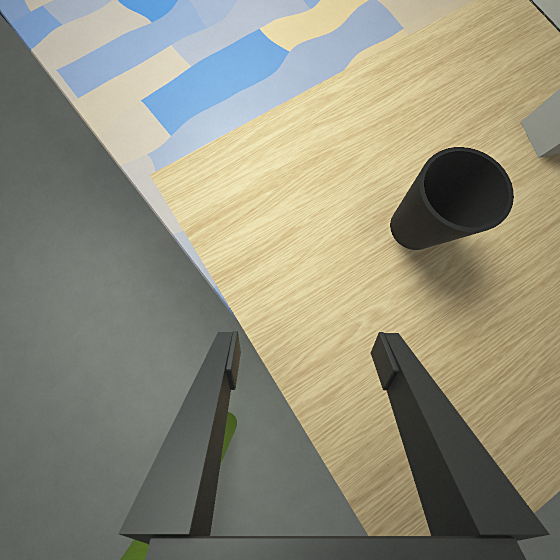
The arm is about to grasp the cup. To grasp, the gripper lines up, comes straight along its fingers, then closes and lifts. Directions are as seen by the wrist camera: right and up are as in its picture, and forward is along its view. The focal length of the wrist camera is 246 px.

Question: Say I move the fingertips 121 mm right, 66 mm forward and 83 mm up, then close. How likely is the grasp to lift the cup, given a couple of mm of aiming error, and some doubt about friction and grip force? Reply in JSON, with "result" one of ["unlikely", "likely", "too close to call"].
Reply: {"result": "likely"}

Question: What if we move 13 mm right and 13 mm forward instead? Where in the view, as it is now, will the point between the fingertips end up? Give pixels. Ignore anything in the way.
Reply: (326, 336)

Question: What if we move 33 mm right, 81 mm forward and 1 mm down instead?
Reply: (335, 318)
